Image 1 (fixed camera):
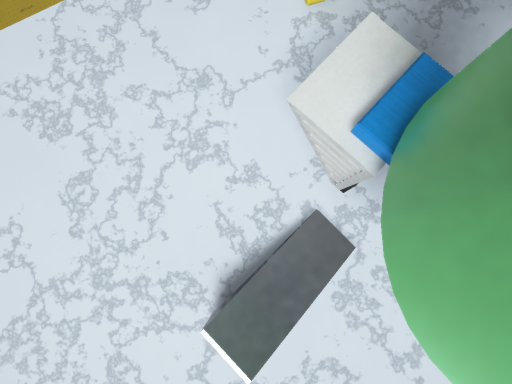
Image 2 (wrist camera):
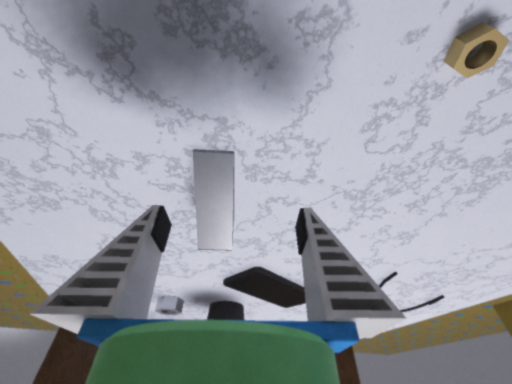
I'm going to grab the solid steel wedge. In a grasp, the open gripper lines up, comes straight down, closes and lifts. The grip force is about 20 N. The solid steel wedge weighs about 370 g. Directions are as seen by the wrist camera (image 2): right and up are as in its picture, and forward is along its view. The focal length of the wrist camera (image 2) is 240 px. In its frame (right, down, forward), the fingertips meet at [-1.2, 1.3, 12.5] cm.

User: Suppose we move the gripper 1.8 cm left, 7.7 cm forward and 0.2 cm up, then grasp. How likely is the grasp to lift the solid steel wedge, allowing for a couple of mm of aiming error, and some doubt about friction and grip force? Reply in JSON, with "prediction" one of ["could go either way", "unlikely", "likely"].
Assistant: {"prediction": "likely"}

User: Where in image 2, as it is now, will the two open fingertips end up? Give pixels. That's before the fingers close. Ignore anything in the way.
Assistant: [180, 204] and [260, 205]

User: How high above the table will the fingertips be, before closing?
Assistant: 1.2 cm
